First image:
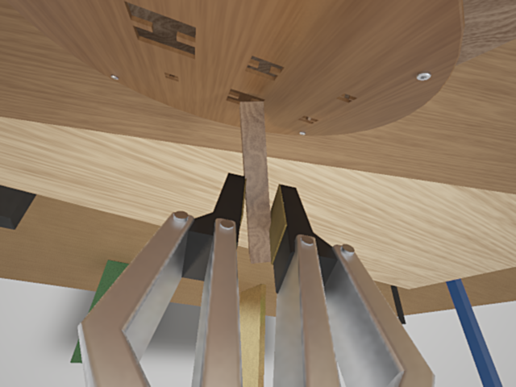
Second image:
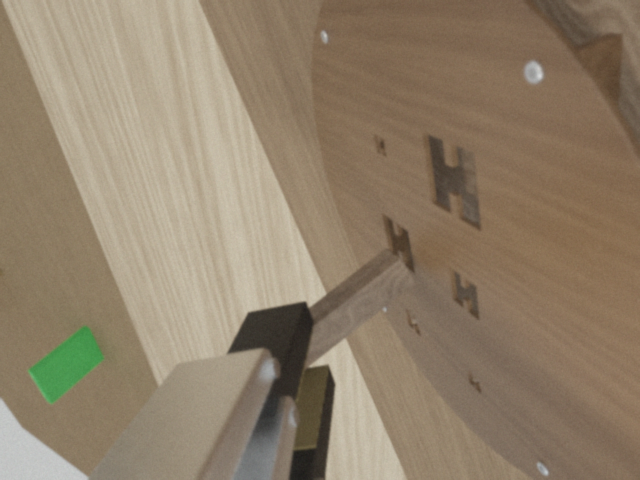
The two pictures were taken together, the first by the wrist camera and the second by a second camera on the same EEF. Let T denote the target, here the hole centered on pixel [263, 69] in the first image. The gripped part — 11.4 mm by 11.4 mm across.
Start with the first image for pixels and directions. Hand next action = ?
Tilt the gripped part's tail end 16.2° to the left and 3.6° toward the viewer, pivoting on its tip. Roll it 8.1° clockwise, as seen from its tail end. Shift the gripped part 0.0023 m to the right and 0.0290 m toward the viewer. Then push it straight in.
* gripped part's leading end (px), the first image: (250, 104)
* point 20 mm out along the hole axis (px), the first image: (253, 117)
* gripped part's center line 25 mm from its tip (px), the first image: (254, 154)
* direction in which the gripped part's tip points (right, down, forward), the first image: [-0.06, -1.00, -0.06]
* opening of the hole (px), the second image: (464, 293)
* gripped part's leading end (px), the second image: (401, 264)
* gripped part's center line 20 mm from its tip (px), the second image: (356, 299)
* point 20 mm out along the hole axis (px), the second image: (407, 322)
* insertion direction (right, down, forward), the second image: [0.89, -0.39, 0.24]
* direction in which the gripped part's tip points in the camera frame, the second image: [0.79, -0.61, 0.07]
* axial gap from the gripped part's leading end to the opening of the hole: 0.0047 m
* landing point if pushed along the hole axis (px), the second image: (412, 259)
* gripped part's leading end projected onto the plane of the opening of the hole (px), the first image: (252, 95)
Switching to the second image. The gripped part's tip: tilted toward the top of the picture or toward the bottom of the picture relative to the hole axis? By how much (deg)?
12.0° up
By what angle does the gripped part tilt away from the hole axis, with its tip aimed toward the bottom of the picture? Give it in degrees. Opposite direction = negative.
-12.0
